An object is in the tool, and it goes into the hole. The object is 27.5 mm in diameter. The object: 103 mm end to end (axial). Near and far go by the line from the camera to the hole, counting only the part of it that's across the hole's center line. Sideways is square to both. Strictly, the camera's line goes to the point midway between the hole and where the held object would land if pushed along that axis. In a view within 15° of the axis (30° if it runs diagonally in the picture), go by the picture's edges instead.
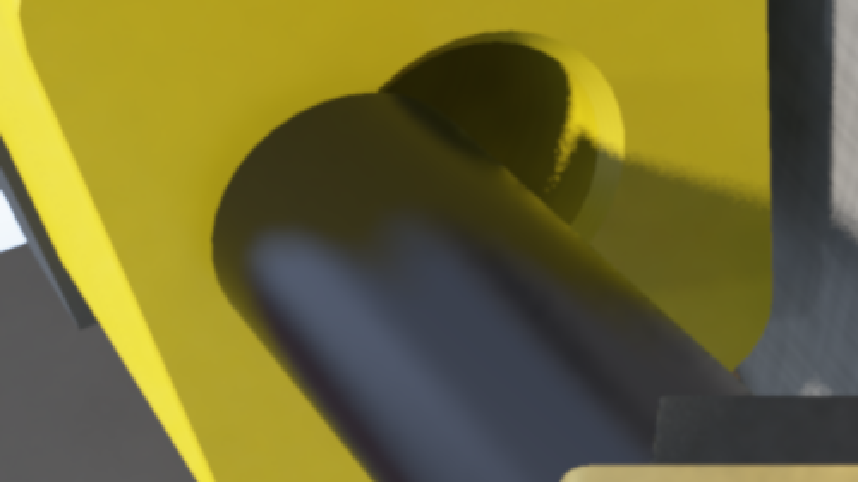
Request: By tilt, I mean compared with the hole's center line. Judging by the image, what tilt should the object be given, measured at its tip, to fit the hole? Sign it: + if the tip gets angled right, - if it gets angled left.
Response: 1.6°
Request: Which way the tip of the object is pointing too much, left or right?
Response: It points too much to the left.
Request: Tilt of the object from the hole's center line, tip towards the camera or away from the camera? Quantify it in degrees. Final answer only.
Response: towards, 1.4°
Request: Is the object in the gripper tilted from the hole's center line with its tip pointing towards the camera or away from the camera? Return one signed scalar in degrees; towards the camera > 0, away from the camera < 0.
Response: 1.4
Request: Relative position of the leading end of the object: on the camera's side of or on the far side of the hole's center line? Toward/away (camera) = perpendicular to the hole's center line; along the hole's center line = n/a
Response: camera's side
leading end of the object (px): (355, 224)
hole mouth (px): (484, 185)
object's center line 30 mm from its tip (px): (517, 396)
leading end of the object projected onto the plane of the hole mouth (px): (345, 214)
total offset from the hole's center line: 14.8 mm
